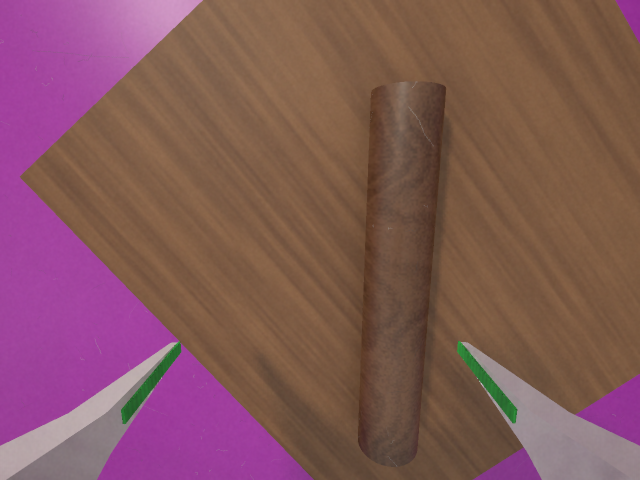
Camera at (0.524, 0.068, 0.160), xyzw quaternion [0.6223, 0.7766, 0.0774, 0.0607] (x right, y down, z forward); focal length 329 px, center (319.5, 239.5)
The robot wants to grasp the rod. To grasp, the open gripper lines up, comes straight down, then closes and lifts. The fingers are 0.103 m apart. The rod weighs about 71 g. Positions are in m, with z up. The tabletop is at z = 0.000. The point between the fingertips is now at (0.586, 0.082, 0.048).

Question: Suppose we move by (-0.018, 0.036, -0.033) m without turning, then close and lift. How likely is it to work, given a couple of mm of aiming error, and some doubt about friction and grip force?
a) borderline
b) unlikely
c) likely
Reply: c

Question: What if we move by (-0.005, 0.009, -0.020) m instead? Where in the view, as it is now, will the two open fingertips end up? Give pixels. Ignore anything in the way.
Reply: (223, 317) and (461, 317)

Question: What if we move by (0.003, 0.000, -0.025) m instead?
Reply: (202, 324) and (432, 324)

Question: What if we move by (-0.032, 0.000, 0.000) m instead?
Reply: (193, 264) and (484, 264)

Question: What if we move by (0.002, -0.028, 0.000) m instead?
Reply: (105, 336) and (383, 336)

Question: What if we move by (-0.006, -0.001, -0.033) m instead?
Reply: (210, 298) and (430, 297)

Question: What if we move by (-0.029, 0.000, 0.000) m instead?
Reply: (192, 273) and (481, 273)
